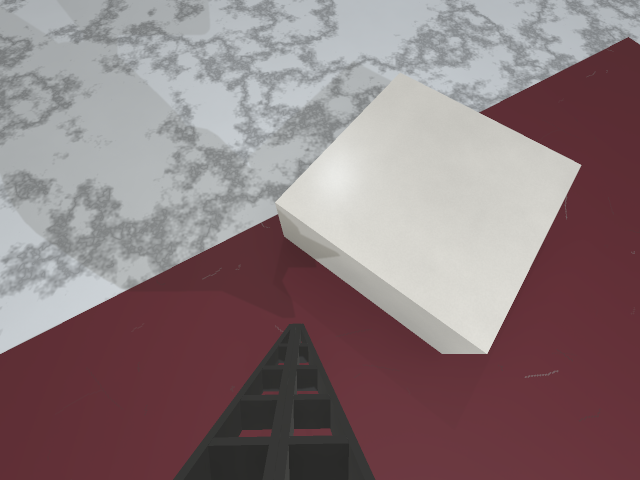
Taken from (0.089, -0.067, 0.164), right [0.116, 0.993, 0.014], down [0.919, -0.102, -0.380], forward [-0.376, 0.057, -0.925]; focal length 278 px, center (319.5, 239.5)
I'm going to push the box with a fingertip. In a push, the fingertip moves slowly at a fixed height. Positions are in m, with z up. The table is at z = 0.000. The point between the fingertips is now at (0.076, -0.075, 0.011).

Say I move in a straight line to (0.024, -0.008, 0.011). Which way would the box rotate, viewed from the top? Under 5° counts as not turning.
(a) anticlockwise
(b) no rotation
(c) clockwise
b

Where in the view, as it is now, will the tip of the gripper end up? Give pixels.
(400, 226)

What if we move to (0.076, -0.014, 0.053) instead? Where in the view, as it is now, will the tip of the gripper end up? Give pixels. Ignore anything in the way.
(443, 302)

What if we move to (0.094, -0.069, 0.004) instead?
(311, 364)

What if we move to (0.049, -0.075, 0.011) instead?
(292, 279)

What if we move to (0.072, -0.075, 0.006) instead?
(296, 322)
